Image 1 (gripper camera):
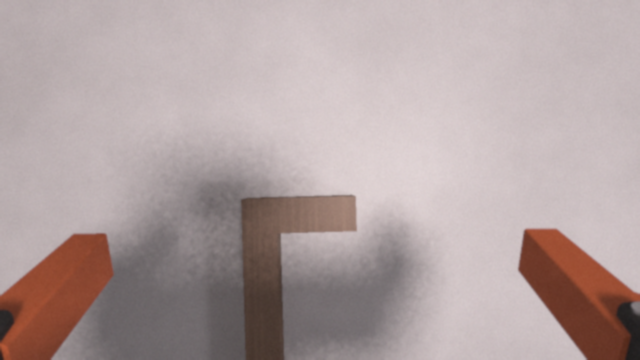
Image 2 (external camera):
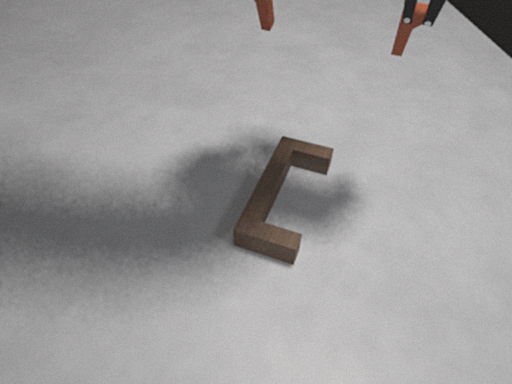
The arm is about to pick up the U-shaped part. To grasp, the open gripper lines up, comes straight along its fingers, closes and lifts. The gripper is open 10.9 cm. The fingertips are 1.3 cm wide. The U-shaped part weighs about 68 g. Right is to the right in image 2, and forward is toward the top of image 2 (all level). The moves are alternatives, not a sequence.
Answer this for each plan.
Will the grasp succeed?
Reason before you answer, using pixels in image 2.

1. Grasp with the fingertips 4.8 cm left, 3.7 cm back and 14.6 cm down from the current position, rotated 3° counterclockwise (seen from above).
Open fingertips: (225, 169) and (320, 192)
Their height above the table: 1.2 cm
Way in: clear.
The fingers overlap it by 1.7 cm from their tips.
Width at the pads: 1.9 cm
Once gripped, the pads press on it head-on.
Weight: about 68 g
Center of mass: (278, 191)
The pads can hold that.
Answer: Yes.

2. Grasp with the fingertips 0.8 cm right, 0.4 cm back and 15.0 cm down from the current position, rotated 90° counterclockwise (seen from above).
Open fingertips: (304, 195) and (330, 135)
Their height above the table: 0.8 cm
Way in: clear.
The fingers overlap it by 2.1 cm from their tips.
Width at the pads: 1.8 cm
Once gripped, the pads press on it head-on.
Weight: about 68 g
Center of mass: (278, 191)
The pads can hold that.
Answer: Yes.
